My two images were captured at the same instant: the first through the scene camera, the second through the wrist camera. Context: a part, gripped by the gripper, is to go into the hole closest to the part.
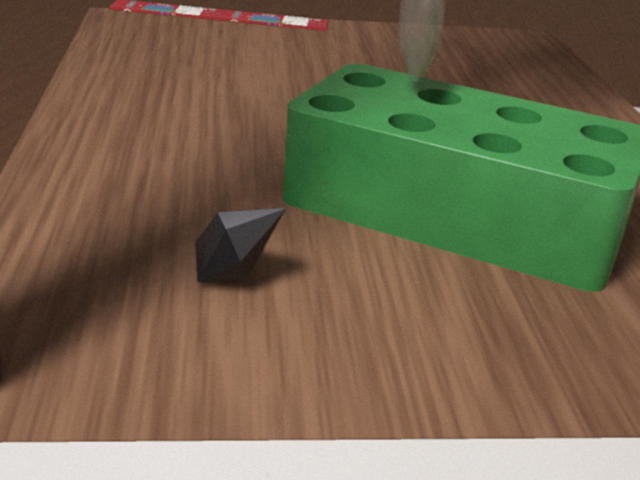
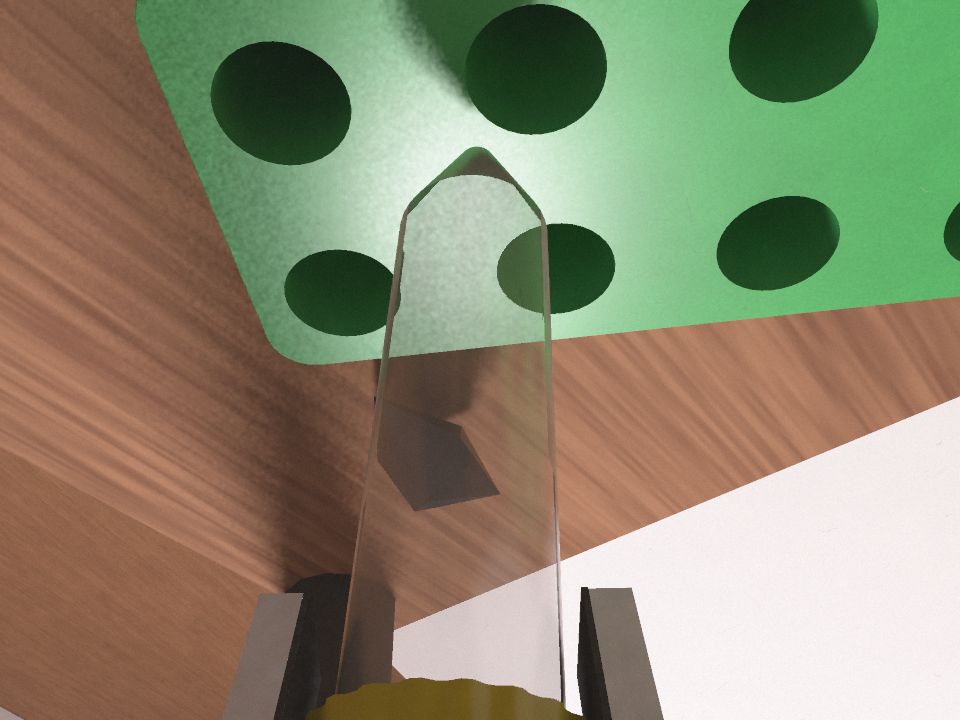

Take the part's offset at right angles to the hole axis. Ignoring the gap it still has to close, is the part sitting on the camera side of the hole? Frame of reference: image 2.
No

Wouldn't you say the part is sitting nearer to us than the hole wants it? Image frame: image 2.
No

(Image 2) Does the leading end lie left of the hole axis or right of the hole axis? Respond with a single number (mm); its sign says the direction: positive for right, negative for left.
-11.2

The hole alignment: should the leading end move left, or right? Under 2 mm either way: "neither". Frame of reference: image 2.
right

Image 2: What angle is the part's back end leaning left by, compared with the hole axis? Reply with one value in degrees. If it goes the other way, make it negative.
2

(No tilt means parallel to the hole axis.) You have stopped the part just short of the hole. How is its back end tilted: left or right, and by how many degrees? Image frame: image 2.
Left, 2°
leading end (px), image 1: (415, 80)
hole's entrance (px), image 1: (439, 96)
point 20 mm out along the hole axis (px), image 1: (444, 62)
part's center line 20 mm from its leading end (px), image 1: (419, 44)
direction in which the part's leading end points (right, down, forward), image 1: [-0.04, 0.88, 0.48]
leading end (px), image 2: (477, 160)
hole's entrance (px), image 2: (535, 72)
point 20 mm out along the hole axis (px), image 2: (543, 136)
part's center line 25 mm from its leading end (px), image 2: (472, 252)
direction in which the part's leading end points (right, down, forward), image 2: [0.03, -0.72, 0.69]
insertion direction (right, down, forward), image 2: [-0.02, -0.72, 0.70]
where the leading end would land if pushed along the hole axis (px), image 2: (476, 129)
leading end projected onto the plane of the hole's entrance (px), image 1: (413, 97)

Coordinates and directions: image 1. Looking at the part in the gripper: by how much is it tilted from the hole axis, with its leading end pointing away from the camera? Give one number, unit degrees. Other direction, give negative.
-1
